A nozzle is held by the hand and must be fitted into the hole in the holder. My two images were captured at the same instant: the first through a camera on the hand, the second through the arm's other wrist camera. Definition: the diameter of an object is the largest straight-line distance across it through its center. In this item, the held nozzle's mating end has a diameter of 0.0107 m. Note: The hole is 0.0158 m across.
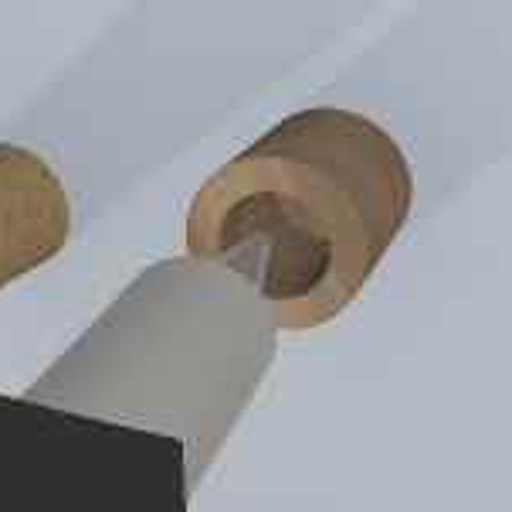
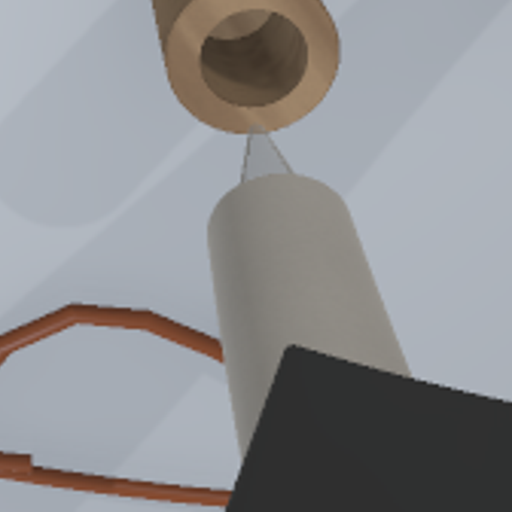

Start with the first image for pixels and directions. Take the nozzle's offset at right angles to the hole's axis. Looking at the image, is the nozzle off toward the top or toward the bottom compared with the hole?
It's off toward the top of the image.
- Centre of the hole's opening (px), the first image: (273,246)
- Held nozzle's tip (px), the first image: (261,240)
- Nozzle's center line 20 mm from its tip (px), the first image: (211,309)
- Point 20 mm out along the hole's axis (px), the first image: (216,305)
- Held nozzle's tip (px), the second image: (256,130)
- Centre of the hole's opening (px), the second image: (254,59)
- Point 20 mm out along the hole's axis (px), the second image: (283,128)
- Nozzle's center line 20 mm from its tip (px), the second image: (275,211)
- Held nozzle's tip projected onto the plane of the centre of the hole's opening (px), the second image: (243,93)
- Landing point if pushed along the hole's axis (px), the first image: (290,211)
